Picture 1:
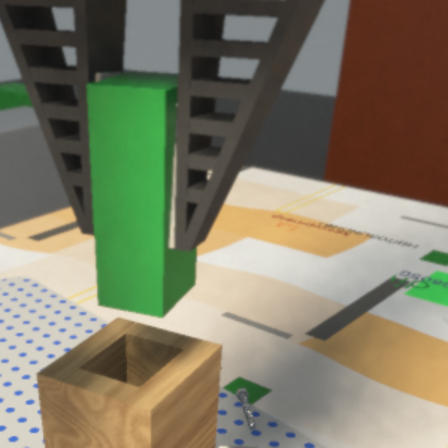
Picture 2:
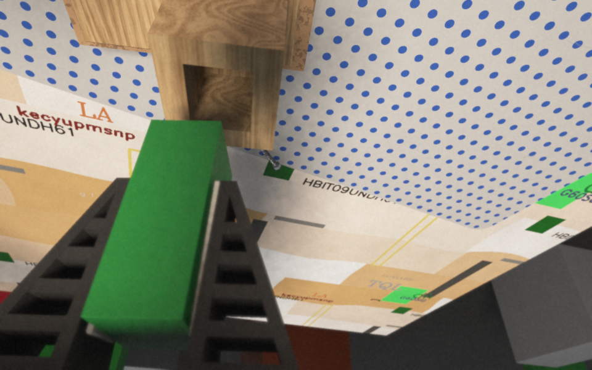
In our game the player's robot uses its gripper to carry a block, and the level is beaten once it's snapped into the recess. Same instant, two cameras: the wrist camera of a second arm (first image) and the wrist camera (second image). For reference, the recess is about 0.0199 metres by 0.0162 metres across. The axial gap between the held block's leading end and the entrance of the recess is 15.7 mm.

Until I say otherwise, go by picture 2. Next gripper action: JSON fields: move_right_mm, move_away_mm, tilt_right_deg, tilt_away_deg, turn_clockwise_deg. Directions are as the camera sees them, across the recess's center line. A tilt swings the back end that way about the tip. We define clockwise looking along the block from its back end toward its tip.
{"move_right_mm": 3.1, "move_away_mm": -2.0, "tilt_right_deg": 0, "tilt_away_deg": 0, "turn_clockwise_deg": 7}

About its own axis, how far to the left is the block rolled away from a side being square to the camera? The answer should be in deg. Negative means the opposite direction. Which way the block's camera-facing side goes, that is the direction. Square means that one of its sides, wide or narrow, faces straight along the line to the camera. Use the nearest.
20.0

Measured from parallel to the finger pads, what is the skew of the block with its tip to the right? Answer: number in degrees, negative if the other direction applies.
-0.5
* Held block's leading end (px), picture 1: (148, 295)
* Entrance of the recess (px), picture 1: (132, 358)
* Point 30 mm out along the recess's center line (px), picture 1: (130, 227)
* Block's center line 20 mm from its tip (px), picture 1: (148, 200)
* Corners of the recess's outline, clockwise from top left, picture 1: (78, 368), (125, 333), (184, 349), (139, 387)
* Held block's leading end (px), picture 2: (195, 149)
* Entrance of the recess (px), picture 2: (219, 101)
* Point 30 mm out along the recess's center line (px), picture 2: (199, 198)
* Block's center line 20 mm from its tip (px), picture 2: (177, 224)
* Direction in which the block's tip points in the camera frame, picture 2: [0.02, -0.80, 0.60]
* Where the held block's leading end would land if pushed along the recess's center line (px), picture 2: (206, 103)
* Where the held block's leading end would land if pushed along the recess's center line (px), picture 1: (148, 359)
